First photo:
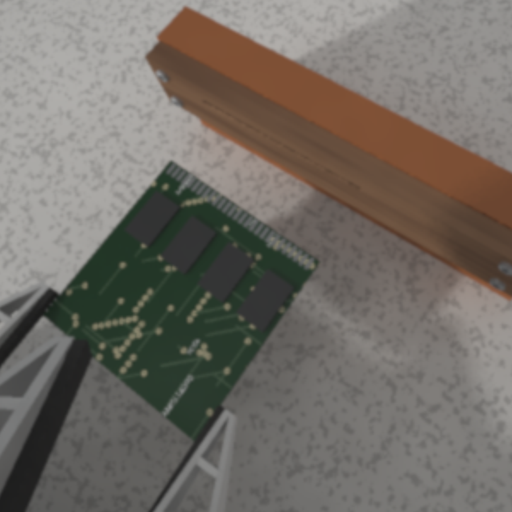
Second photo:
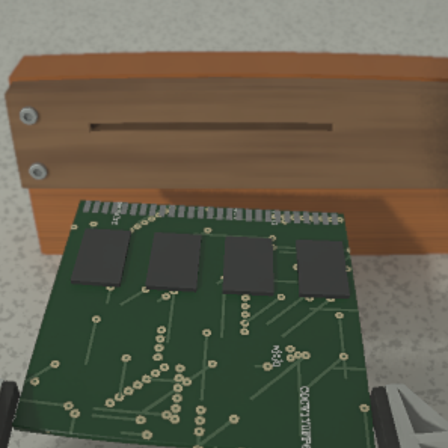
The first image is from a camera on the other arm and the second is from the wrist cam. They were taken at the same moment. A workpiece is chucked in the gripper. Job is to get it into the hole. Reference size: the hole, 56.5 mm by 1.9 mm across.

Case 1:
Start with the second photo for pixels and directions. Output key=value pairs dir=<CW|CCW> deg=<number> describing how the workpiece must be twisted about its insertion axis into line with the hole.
dir=CCW deg=2
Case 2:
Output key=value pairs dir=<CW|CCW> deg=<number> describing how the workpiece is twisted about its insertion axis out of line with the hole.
dir=CW deg=2
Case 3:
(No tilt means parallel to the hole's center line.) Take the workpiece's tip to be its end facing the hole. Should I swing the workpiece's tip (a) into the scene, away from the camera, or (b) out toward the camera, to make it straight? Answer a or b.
a
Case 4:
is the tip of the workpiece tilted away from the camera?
no
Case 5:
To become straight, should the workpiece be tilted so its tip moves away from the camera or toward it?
It should be tilted so its tip moves away from the camera.
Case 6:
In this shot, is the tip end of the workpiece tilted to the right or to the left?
It's tilted to the right.
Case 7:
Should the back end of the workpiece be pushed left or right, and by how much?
Right, 2°
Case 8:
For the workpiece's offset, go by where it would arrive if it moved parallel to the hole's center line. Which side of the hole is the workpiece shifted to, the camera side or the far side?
The far side, 8.5 mm.
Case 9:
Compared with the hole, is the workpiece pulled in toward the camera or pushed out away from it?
Pushed out
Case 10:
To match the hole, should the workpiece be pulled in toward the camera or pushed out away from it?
Pulled in
